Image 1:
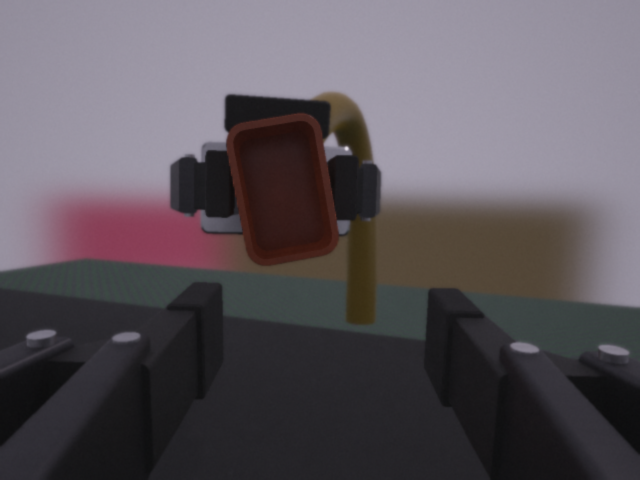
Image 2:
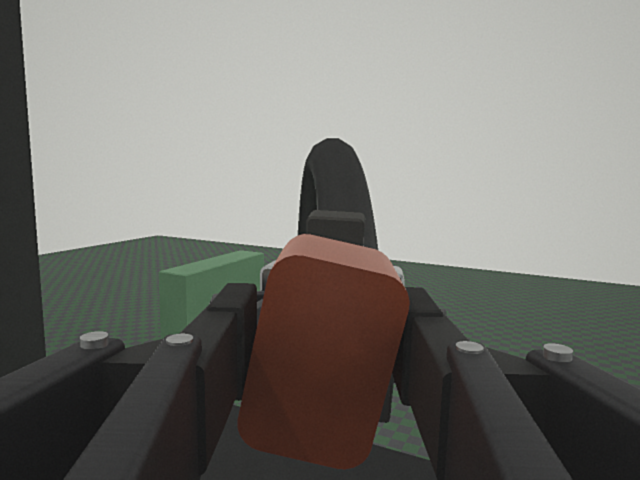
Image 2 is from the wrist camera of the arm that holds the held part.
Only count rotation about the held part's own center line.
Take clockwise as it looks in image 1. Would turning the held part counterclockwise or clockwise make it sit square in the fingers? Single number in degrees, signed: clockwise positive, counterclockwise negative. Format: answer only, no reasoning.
11.6
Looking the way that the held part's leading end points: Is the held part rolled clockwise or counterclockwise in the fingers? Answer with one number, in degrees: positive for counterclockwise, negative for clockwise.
-11.6
